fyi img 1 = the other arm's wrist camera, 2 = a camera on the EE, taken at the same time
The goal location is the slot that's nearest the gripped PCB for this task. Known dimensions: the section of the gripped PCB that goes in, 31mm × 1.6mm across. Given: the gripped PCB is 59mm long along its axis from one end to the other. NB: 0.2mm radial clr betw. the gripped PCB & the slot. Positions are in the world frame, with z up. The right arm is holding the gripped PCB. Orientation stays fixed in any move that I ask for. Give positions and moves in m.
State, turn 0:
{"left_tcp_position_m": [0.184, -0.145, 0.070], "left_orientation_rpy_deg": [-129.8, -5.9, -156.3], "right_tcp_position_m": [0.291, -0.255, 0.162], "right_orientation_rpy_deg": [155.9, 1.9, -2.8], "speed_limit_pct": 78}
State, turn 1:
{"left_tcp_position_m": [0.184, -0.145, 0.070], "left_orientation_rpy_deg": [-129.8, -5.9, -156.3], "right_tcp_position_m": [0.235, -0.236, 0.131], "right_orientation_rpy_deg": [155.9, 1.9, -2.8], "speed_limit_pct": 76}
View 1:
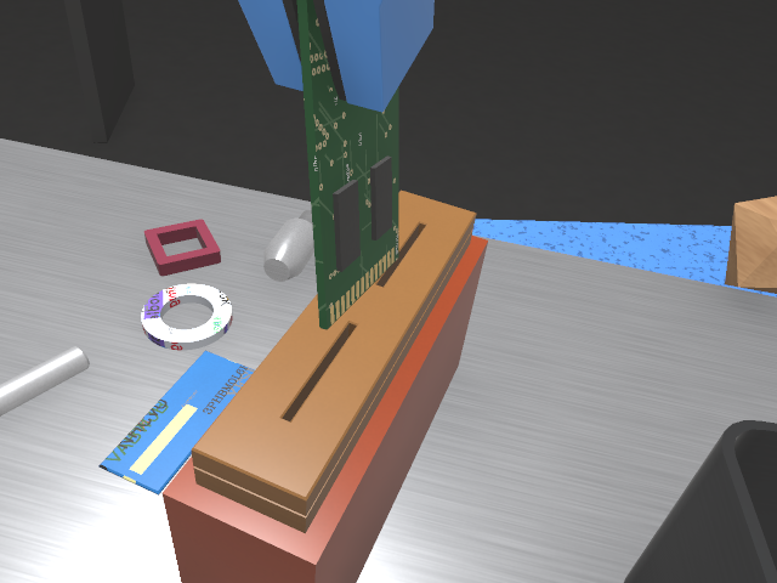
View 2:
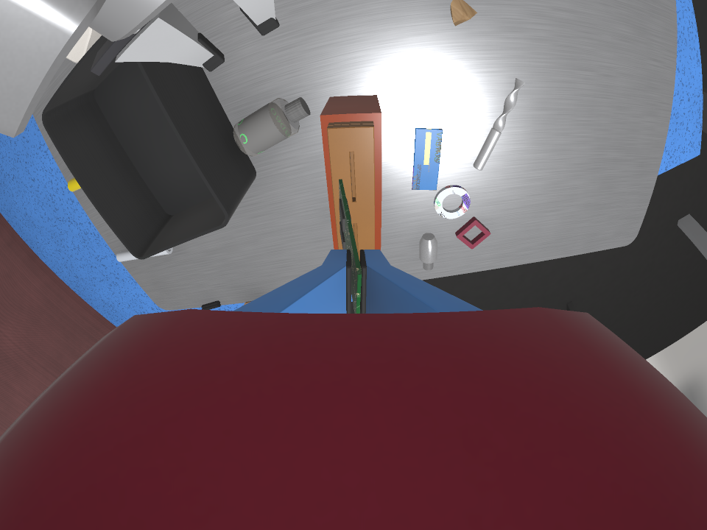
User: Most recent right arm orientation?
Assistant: [155.9, 1.9, -2.8]
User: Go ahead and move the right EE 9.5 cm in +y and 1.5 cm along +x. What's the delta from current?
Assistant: [0.015, 0.095, 0.000]
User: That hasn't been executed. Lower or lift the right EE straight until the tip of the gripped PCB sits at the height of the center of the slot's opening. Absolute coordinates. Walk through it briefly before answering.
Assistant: Now at [0.235, -0.236, 0.131]
Move by [0.000, 0.000, -0.020]
x: 0.235 + 0.000 = 0.235
y: -0.236 + 0.000 = -0.236
z: 0.131 - 0.020 = 0.111
Answer: [0.235, -0.236, 0.111]
